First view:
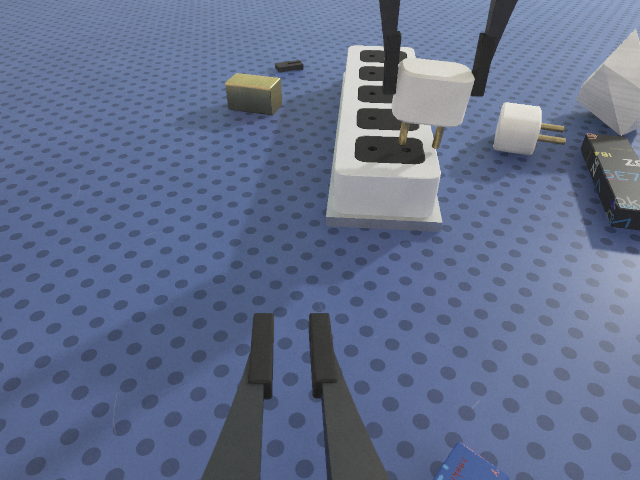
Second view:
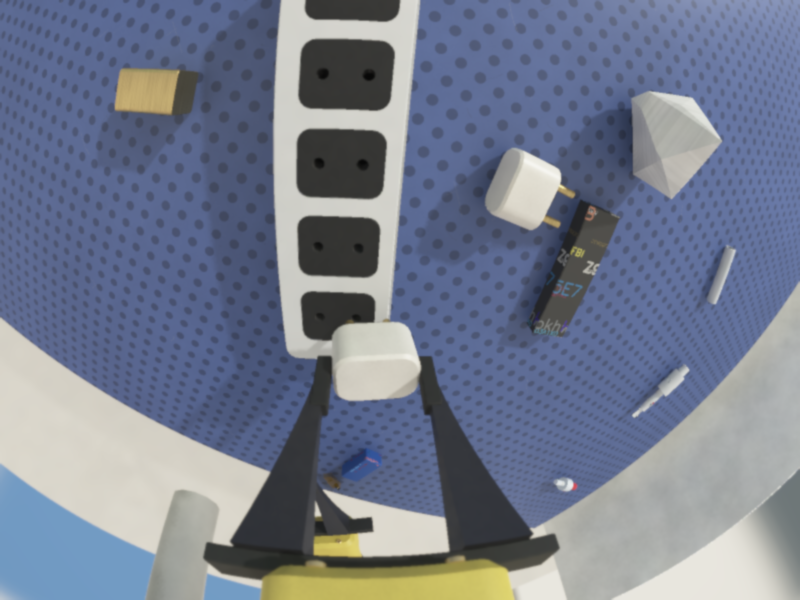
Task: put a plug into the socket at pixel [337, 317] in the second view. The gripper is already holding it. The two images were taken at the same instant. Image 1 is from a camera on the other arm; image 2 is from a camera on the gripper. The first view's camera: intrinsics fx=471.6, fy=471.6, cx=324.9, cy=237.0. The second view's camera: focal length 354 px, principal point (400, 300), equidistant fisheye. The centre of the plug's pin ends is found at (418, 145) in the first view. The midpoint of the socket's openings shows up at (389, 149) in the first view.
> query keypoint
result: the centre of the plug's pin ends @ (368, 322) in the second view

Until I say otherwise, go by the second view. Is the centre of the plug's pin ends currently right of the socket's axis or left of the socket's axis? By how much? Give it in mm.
15.8 mm right
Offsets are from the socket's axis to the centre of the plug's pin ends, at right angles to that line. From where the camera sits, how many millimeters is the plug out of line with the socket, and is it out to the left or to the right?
15.8 mm, to the right
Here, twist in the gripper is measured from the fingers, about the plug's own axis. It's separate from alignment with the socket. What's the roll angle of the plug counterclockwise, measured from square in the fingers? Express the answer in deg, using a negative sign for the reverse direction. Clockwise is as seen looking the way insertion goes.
0.0
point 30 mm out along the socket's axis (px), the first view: (394, 97)
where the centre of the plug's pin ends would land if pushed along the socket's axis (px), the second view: (368, 319)
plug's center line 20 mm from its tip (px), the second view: (371, 346)
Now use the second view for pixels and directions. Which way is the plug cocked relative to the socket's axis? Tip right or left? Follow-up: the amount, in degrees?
5.0° left
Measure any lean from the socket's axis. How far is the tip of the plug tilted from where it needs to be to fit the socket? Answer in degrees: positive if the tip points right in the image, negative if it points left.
-5.0°
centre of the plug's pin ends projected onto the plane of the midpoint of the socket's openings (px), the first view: (417, 150)
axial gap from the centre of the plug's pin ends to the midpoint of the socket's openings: 2.9 mm
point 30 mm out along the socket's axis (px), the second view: (333, 354)
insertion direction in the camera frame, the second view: [-0.07, -0.52, 0.85]
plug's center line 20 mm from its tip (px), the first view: (426, 112)
